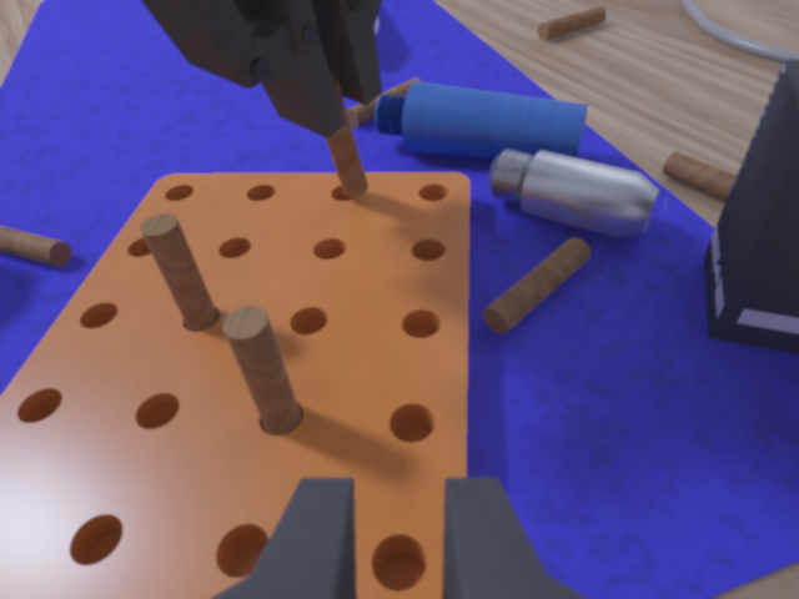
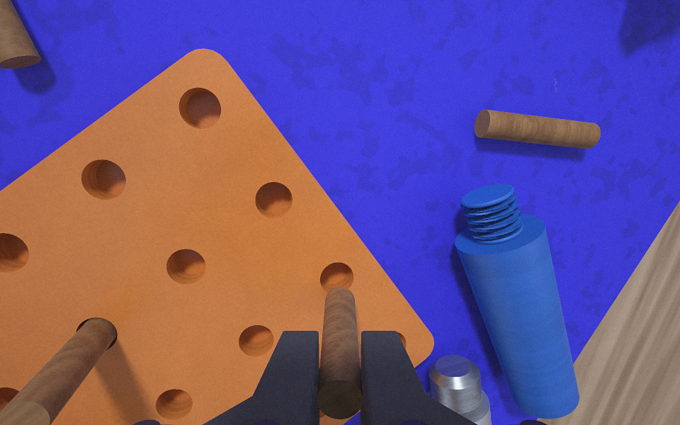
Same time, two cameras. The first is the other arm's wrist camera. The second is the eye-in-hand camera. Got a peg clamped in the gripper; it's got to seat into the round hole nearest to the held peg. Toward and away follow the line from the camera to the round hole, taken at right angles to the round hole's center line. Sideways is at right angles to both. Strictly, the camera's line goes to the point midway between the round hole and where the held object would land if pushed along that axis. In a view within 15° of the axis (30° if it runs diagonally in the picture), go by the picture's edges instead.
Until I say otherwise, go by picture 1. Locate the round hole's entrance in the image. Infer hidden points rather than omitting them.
[345, 192]
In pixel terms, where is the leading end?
[355, 187]
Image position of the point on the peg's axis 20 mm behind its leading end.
[340, 139]
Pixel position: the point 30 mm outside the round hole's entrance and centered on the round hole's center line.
[332, 109]
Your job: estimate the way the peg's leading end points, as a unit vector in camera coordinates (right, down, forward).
[0.17, 0.58, 0.80]
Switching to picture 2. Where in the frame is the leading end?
[340, 300]
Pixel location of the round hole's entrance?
[336, 278]
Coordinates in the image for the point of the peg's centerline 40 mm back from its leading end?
[340, 399]
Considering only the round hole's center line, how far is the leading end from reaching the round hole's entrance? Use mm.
3.9 mm
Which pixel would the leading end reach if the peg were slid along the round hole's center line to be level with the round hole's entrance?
[337, 295]
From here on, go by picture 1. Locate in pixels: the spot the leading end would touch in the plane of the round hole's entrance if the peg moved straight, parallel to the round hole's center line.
[357, 197]
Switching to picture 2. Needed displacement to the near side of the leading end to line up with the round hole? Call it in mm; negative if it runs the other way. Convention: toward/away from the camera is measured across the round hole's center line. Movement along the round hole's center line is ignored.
4.9
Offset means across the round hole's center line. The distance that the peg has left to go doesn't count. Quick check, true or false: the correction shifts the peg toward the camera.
True
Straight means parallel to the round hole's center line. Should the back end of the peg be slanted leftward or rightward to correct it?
It should be slanted rightward.
